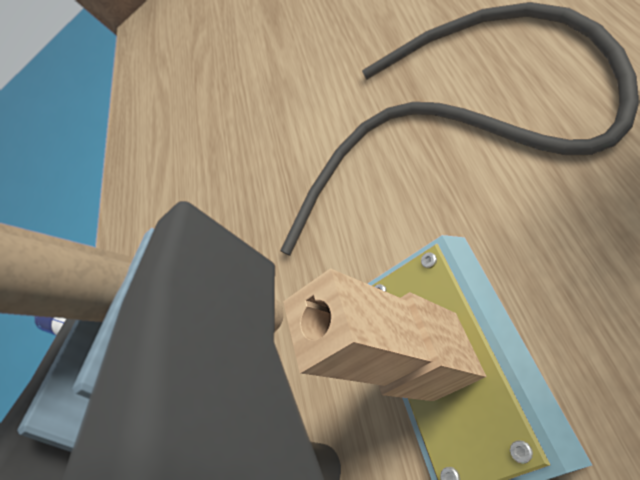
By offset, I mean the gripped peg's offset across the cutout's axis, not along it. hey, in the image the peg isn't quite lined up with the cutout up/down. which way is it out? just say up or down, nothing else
down
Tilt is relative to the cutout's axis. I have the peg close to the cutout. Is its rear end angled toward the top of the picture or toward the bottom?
Bottom
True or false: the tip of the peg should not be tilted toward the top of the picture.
True
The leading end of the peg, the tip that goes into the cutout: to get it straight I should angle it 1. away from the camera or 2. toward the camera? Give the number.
2
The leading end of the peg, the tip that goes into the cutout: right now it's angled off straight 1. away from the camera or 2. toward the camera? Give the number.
1
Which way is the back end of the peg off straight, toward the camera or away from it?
Toward the camera, by 18°.
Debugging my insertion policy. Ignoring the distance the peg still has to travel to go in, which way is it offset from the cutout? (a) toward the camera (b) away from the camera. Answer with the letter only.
b
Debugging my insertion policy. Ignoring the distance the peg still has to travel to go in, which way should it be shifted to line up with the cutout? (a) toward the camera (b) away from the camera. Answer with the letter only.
a
